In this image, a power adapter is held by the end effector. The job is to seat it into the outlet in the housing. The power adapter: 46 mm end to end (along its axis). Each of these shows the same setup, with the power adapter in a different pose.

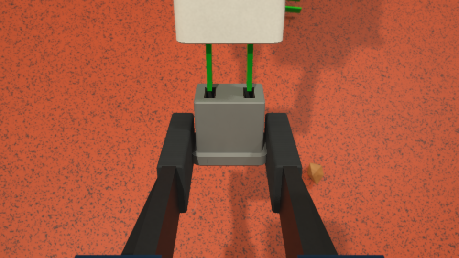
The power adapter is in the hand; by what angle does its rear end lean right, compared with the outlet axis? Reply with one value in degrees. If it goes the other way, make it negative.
0
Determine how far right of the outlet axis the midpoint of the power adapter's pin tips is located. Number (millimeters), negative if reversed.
0.0
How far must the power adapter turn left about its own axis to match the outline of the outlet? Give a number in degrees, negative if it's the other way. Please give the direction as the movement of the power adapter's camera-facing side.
0
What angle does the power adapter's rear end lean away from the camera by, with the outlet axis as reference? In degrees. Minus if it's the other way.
0
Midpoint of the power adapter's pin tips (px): x=229, y=88
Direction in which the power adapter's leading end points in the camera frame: [0.00, 0.85, 0.52]
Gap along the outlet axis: 1.6 mm

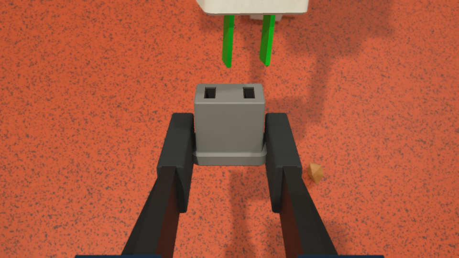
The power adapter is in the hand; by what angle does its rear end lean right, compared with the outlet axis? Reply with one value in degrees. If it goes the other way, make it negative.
3
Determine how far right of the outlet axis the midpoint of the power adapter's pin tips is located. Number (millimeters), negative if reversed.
5.1
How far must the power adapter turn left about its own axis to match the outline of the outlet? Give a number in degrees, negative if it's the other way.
14
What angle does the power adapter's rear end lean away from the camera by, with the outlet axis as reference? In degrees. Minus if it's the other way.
1
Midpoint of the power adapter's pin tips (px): x=245, y=63
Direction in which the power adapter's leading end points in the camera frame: [-0.06, 0.86, 0.51]
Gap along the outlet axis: 9.1 mm

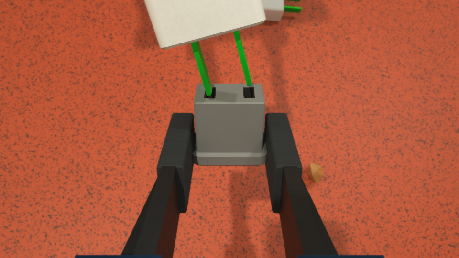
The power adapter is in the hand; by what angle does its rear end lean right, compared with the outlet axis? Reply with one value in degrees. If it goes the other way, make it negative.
-15
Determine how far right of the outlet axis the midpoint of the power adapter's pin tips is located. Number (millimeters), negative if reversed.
0.0
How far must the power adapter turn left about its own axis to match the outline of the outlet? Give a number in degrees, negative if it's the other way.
0
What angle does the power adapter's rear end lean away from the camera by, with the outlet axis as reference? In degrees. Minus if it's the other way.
8
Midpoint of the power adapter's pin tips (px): x=229, y=87
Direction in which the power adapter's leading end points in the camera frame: [0.26, 0.89, 0.39]
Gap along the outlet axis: 4.2 mm
